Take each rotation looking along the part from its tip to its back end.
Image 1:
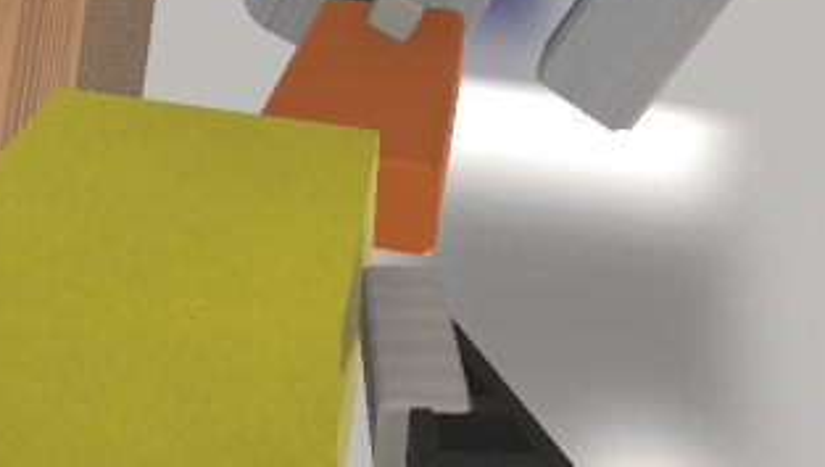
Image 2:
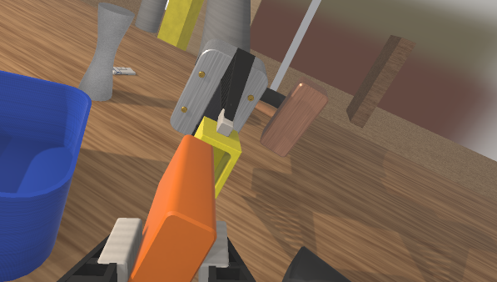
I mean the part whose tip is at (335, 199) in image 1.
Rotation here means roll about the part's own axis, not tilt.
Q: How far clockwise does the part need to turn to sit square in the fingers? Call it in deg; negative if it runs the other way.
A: 26
